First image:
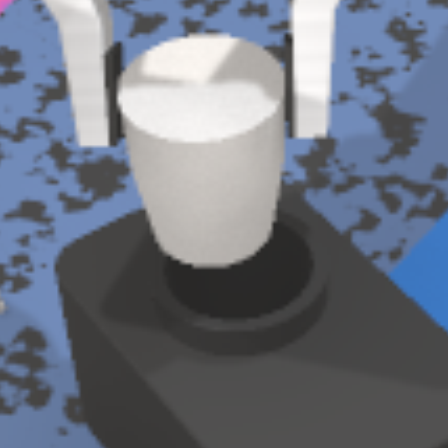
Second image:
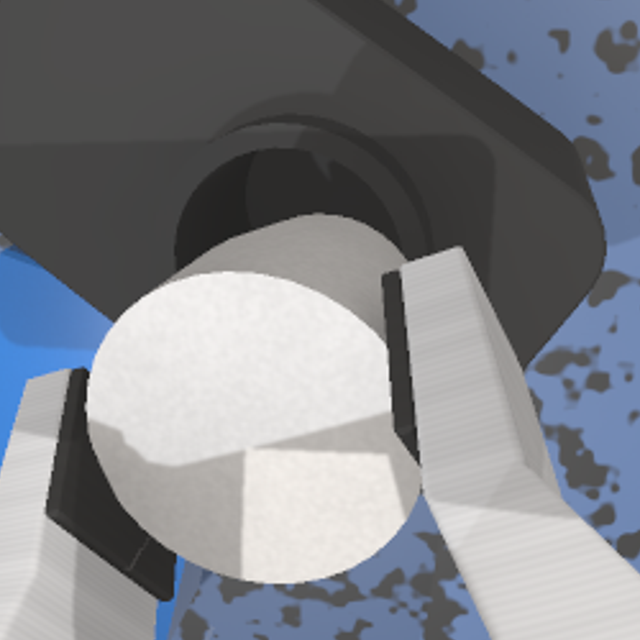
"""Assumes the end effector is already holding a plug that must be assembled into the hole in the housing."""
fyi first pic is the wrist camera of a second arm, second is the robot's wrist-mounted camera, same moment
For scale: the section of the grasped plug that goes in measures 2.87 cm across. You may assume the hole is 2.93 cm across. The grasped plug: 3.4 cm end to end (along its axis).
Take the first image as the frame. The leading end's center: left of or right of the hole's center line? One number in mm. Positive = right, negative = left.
-4

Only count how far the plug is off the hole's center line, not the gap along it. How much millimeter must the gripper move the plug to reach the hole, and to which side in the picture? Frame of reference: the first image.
4 mm to the right

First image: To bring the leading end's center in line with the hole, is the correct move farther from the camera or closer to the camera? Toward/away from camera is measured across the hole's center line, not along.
closer

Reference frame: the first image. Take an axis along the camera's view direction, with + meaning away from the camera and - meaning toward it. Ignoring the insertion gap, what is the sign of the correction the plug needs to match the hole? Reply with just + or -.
-

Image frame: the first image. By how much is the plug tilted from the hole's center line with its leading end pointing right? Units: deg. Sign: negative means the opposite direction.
0
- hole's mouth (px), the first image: [238, 265]
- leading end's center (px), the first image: [213, 225]
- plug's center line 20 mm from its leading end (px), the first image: [206, 146]
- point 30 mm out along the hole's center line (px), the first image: [229, 147]
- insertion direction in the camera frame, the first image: [0.07, 0.65, 0.75]
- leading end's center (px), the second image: [325, 308]
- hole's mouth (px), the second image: [285, 264]
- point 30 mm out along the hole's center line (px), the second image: [213, 356]
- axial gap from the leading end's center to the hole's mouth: 6 mm
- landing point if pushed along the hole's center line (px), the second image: [334, 291]
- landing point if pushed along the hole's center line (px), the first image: [215, 248]
